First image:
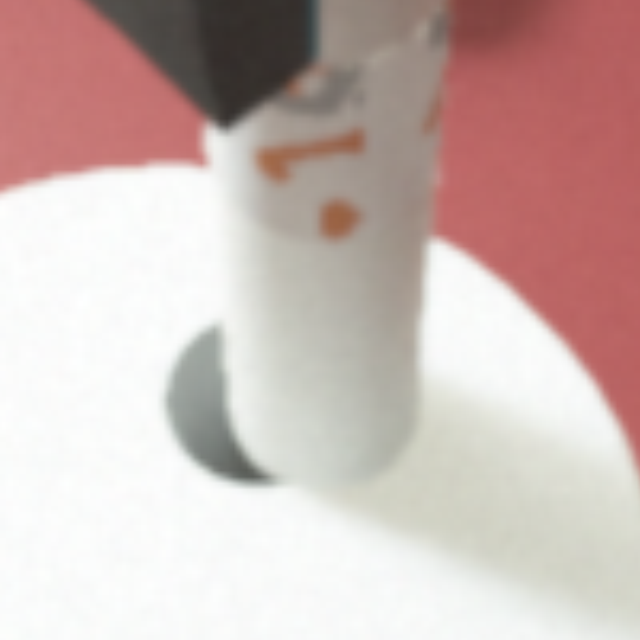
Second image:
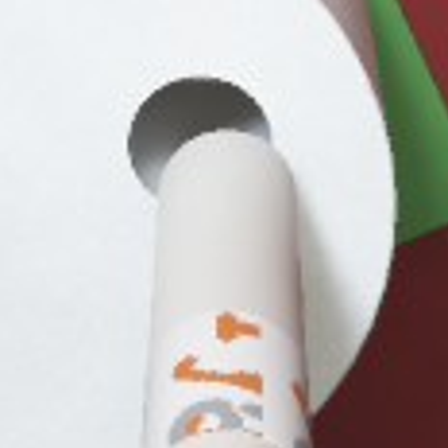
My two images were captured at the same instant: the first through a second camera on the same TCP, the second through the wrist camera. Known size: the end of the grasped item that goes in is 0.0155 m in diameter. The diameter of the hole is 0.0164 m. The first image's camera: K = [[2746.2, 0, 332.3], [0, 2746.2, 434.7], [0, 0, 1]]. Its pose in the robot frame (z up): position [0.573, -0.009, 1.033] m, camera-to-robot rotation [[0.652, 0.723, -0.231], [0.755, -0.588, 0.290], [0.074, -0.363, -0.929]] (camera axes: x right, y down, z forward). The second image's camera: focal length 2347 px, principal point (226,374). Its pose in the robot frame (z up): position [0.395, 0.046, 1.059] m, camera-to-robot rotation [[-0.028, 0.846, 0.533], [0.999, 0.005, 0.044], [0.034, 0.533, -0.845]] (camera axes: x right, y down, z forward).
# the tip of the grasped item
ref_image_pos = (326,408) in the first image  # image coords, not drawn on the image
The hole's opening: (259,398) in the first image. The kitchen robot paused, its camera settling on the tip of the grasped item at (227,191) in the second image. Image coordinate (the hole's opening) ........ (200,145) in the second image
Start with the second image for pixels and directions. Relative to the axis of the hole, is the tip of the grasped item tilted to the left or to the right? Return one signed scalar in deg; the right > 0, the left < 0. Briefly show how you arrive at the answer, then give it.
Tip at (227,191)
50 mm back along its center line: (226,408)
If it were straight, that would be at (227,407)
The difference has a component of 0.9 px to the left
At about 10.62 px/mm, that's 0.9 / 10.62 = 0.1 mm
Its rear end leans asin(0.1 / 50) = 0° that way
Answer: 0
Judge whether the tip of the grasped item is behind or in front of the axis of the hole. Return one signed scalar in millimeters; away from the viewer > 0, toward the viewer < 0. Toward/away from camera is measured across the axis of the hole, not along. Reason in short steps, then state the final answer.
The second image: tip at (227,191), hole at (200,145)
The first image: tip at (326,408), hole at (259,398)
Let g be the gap along the axis, d the offset away from the second image's camera, and s the offset to the right in the second image
s ≈ 3.1 mm
In the second image it looks 5.1 mm out along the axis: 0.38 g + 0.92 d - 0.01 s = 5.1
In the first image it looks -1.2 mm out along the axis: 0.41 g - 0.72 d + 0.56 s = -1.2
Solving: g = 1.5 mm, d = 4.9 mm
Answer: 4.9
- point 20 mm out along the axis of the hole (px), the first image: (252,292)
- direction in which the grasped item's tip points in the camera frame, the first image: [0.00, 0.39, 0.92]
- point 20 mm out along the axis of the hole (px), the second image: (198,219)
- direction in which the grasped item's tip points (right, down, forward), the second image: [0.00, -0.47, 0.88]
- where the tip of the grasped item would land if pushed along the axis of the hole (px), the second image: (227,185)
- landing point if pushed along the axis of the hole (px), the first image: (326,415)
